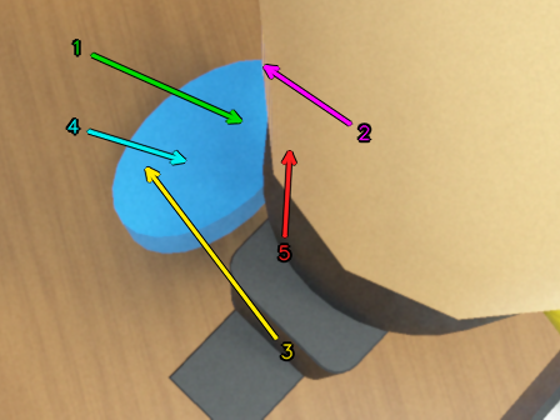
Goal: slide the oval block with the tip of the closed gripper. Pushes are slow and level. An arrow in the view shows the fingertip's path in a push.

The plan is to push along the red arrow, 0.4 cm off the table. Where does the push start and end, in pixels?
From [284, 235] to [289, 152]

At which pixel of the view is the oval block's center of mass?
[211, 160]

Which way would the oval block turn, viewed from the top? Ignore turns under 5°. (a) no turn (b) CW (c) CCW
c
